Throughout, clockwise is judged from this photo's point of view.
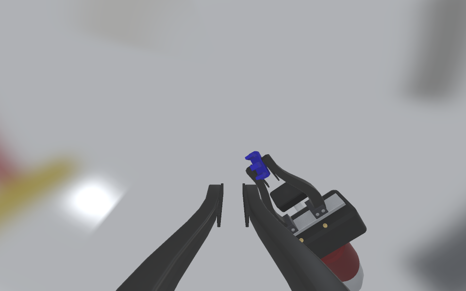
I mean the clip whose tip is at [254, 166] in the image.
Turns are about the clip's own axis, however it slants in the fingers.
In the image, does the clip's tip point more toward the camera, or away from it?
toward
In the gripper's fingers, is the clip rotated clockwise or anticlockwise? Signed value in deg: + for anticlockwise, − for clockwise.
-8
